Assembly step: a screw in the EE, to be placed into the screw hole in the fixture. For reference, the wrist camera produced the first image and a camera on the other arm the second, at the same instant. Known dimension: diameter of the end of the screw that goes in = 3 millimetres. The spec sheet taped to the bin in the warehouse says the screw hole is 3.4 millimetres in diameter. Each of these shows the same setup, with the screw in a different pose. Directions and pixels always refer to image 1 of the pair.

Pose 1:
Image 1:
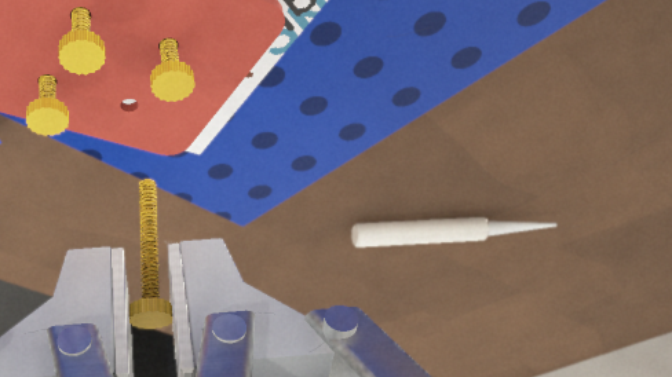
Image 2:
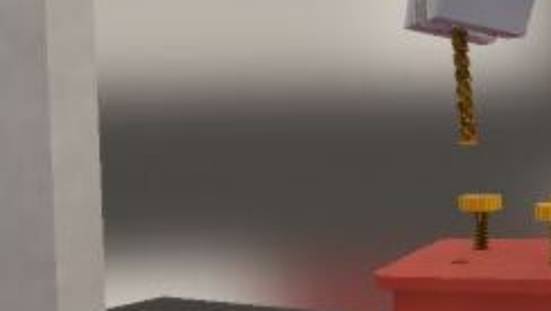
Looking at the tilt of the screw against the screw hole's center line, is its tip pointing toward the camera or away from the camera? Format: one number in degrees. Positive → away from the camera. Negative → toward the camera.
-2.9

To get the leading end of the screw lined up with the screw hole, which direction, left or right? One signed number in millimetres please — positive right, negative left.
-2

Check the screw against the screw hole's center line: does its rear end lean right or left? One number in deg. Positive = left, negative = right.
2.6
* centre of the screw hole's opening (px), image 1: x=129, y=105

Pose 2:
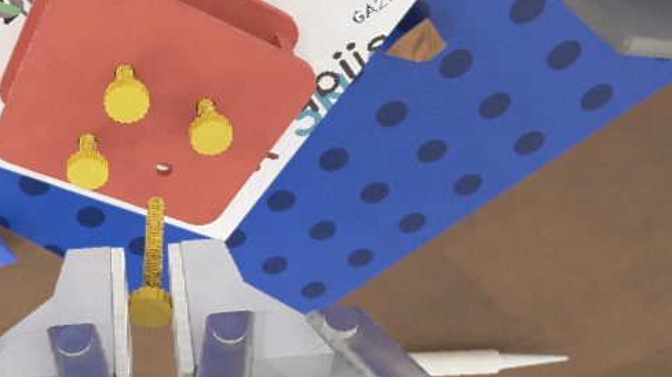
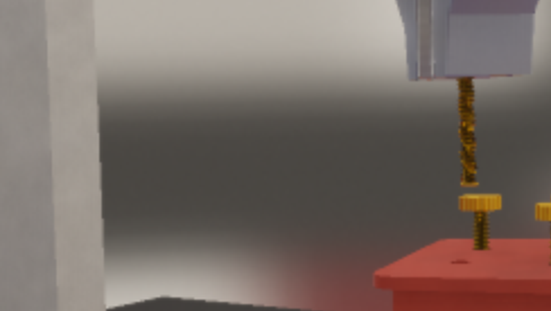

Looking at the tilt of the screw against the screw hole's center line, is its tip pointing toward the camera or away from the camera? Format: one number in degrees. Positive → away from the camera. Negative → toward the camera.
1.3

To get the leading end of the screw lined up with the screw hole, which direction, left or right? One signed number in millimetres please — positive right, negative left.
2

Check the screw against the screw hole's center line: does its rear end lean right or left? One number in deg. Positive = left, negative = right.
5.5
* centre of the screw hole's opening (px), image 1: x=164, y=169

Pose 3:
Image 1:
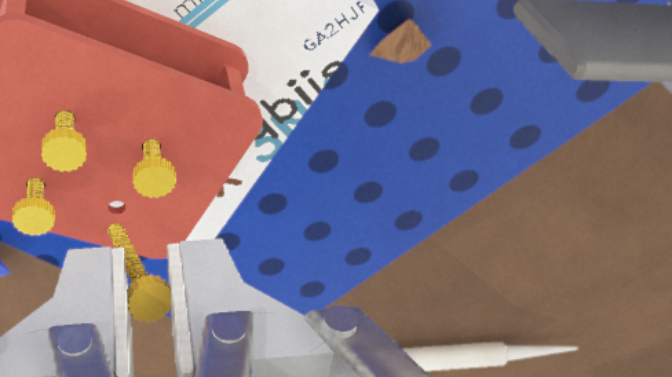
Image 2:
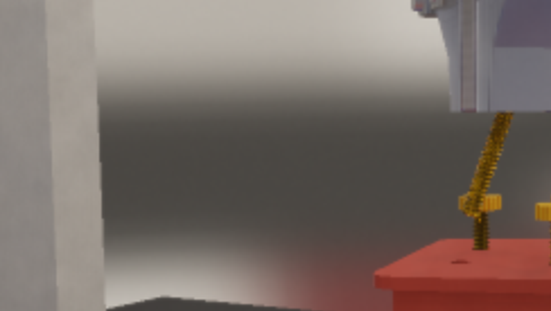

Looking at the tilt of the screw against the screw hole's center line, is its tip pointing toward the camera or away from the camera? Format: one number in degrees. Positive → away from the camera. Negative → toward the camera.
18.8

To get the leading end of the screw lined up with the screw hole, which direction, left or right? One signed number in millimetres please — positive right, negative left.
0

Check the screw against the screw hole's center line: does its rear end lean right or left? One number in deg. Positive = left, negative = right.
-11.0
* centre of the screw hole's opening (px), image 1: x=116, y=207
